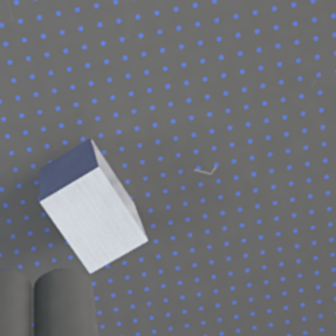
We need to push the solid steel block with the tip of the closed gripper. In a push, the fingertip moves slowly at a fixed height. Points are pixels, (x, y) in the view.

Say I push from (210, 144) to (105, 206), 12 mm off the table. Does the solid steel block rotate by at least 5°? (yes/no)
yes
